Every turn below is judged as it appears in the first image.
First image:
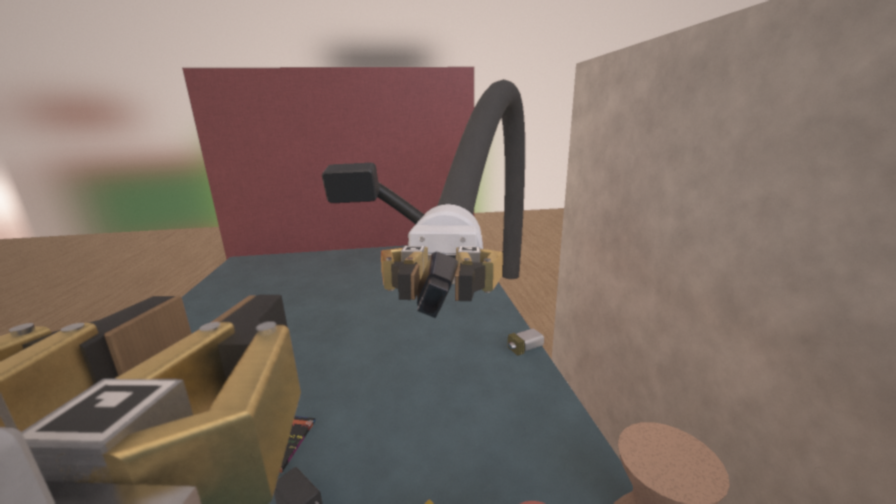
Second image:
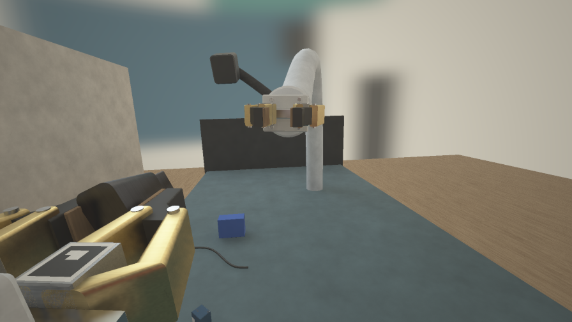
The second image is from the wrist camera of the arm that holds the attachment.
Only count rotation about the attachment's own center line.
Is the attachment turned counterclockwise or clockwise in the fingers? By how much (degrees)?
Clockwise, 23°
